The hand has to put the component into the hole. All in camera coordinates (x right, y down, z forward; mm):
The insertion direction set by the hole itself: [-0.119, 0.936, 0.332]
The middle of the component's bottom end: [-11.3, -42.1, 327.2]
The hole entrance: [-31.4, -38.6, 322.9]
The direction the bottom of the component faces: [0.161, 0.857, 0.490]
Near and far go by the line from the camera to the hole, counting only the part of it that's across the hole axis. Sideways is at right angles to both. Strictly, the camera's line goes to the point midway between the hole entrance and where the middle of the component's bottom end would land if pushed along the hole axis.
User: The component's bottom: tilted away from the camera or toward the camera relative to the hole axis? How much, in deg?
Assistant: Away, 10°
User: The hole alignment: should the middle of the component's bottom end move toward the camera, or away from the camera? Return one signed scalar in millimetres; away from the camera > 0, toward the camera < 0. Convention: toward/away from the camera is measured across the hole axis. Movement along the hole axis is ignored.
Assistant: -4
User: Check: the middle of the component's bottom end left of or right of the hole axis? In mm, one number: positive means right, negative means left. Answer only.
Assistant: +20
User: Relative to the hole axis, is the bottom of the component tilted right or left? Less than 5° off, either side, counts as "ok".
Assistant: Right
